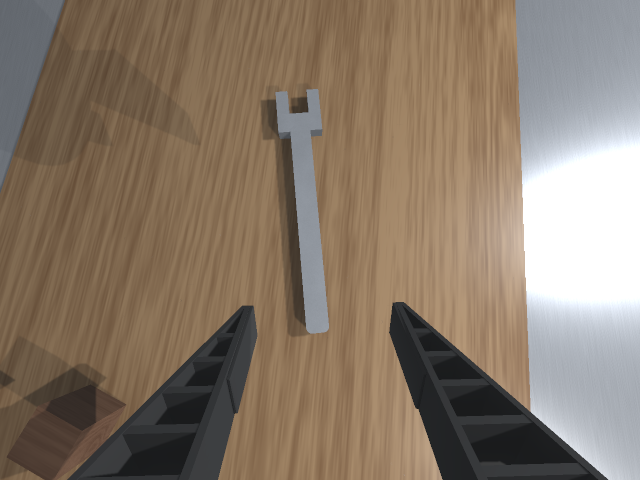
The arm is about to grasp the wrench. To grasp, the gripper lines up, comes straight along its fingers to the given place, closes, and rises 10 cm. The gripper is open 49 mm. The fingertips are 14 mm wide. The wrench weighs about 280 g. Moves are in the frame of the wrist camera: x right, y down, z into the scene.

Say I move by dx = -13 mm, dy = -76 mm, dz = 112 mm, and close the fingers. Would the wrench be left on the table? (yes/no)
yes
